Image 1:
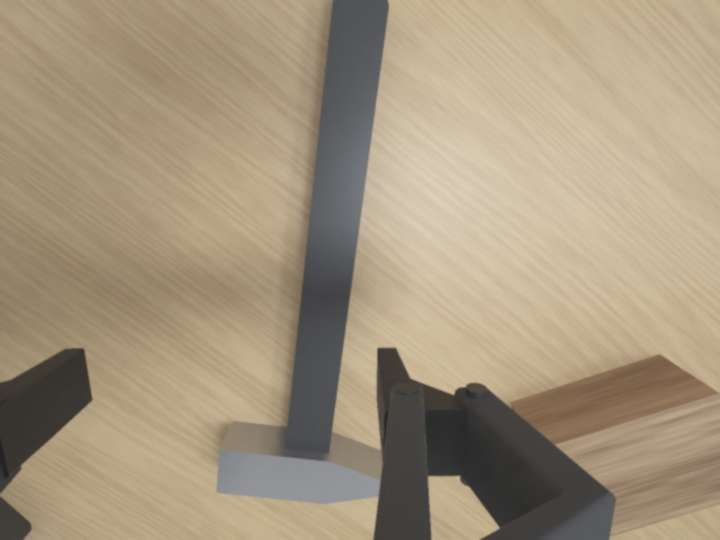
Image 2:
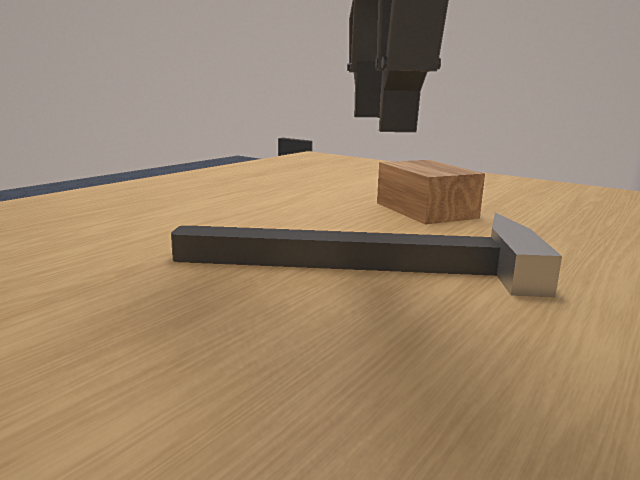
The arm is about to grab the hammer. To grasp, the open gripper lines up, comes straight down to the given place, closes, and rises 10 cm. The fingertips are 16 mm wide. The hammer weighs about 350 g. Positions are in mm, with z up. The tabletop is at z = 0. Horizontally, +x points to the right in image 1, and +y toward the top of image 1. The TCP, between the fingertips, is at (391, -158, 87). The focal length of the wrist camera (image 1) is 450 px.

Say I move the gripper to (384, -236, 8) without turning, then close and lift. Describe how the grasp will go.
A finger hits the hammer on the way in.

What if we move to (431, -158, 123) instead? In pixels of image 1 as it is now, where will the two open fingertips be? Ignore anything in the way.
(182, 455) and (574, 453)

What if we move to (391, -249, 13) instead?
(203, 471) and (367, 470)

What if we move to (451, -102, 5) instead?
(319, 163) and (508, 163)

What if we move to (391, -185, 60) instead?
(143, 408) and (372, 407)

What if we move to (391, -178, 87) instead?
(98, 435) and (376, 434)

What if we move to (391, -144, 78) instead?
(99, 315) and (375, 314)

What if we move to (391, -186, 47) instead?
(160, 391) and (371, 390)
